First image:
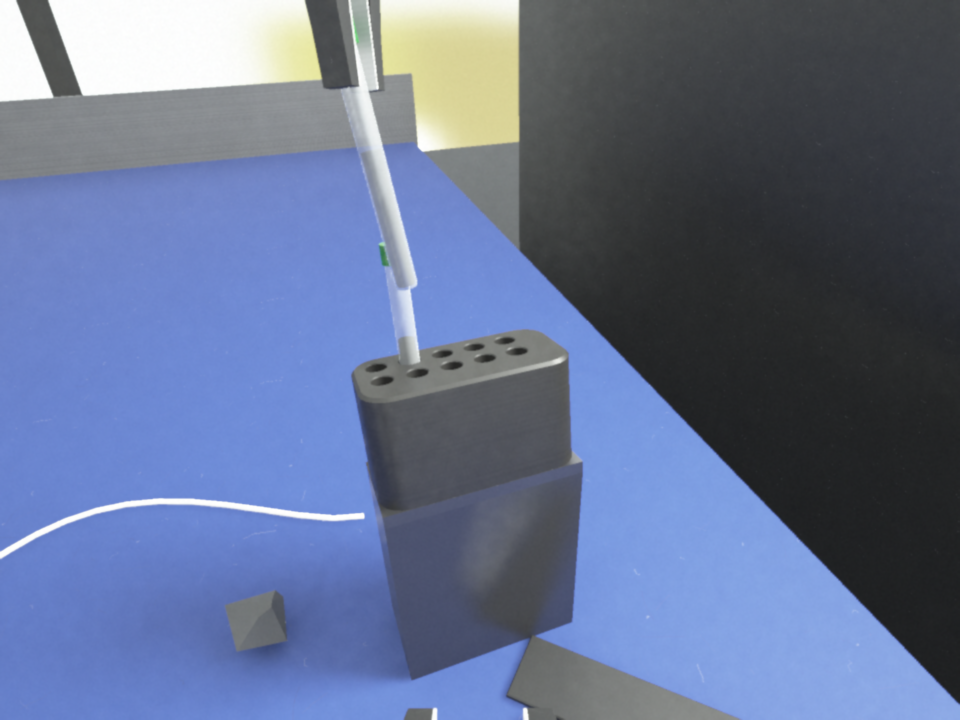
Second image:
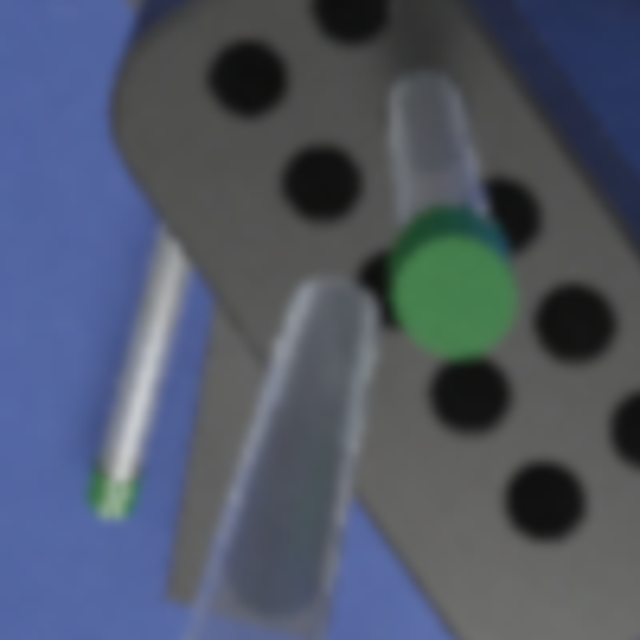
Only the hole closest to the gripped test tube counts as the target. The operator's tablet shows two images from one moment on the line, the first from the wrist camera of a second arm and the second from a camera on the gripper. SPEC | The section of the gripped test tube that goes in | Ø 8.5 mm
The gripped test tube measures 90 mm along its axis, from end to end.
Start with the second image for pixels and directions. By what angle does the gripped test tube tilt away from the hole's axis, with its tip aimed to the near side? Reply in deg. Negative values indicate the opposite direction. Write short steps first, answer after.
If it were straight, the gripped test tube would be seen about 23° from end-on
It's seen about 19° from end-on
Its back end leans 23 - 19 = 4° to the near side, so its tip points to the far side
=> -4
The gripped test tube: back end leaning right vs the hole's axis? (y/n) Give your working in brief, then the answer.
Tip at (334, 320)
50 mm back along its center line: (273, 566)
If it were straight, that would be at (337, 632)
The difference has a component of 64.2 px left
At about 14.5 px/mm, that's 64.2 / 14.5 = 4.4 mm
Its back end leans asin(4.4 / 50) = 5° that way, so its tip points right
=> No
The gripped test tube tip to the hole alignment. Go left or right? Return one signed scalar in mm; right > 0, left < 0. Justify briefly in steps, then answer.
Tip at (334, 320), hole at (322, 183)
Gap along the axis ≈ 35.3 mm
Pushed straight in, it lands at (333, 185)
Its miss has a component of 11.1 px right
Scale that way ≈ 8.86 px/mm
Offset = 11.1 / 8.86 = 1.3 mm
=> -1.3
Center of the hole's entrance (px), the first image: (417, 372)
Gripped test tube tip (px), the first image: (406, 286)
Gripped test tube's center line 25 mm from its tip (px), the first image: (389, 222)
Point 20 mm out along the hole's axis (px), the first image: (410, 325)
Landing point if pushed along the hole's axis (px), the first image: (419, 371)
